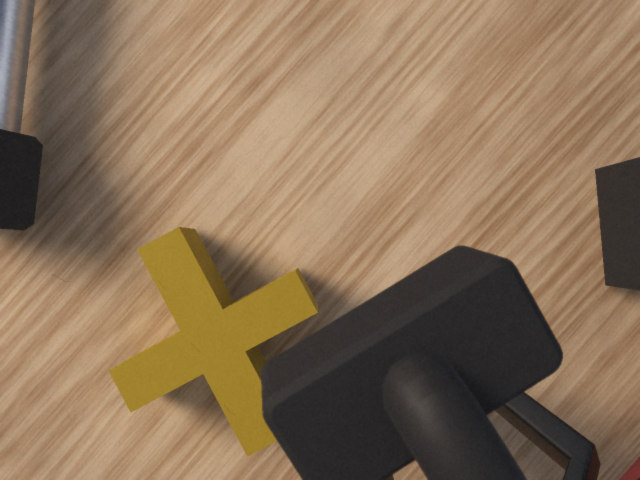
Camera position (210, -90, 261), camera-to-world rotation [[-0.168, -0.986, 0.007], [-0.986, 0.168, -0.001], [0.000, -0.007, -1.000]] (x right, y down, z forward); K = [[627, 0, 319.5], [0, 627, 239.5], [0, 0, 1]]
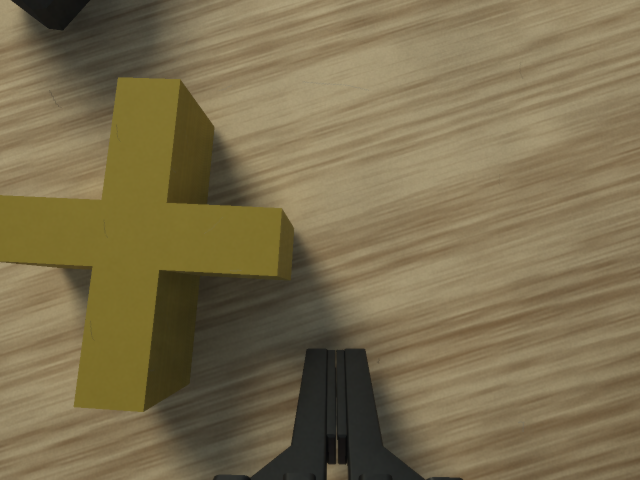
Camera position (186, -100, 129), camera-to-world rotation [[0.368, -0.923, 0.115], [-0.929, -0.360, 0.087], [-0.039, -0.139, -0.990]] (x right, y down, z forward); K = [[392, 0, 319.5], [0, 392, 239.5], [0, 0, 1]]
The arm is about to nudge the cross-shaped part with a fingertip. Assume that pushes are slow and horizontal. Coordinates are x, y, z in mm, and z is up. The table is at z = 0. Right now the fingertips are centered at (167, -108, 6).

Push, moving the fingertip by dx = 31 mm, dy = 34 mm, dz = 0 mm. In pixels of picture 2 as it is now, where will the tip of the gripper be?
(271, 228)

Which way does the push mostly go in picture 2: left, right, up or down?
up

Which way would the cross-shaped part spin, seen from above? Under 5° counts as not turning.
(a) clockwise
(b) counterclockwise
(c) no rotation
b
